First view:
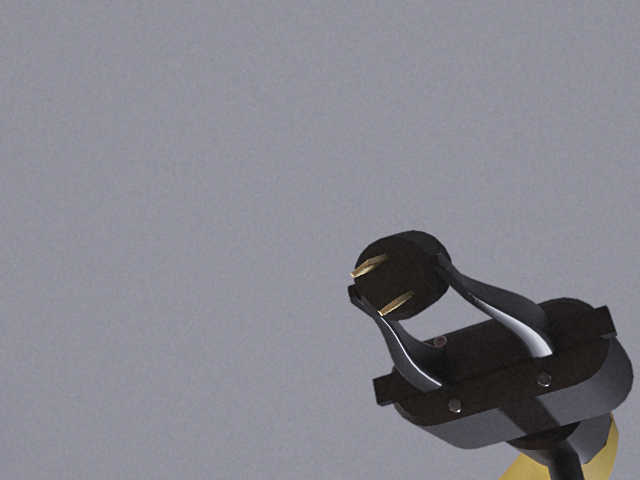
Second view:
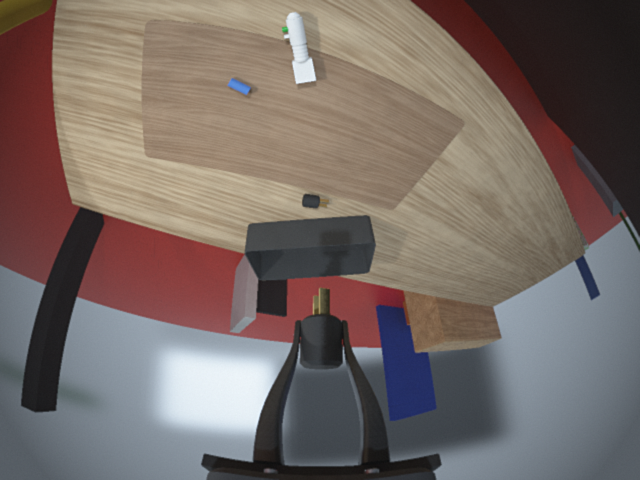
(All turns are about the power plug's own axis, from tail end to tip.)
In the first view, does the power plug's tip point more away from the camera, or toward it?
Toward
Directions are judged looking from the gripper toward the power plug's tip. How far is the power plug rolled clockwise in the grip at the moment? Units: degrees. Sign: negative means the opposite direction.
17.0
